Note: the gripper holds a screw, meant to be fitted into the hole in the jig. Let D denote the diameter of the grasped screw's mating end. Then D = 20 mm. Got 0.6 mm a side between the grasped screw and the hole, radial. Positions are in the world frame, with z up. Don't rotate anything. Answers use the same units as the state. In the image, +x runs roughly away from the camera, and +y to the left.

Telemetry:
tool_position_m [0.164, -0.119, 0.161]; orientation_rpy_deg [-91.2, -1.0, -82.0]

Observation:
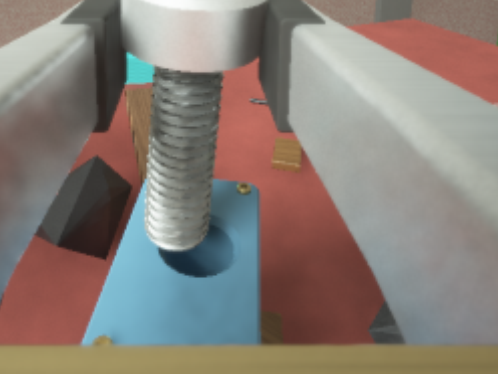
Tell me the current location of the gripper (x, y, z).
[0.164, -0.119, 0.161]
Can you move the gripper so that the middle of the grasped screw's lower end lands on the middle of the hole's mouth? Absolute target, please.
[0.162, -0.126, 0.158]
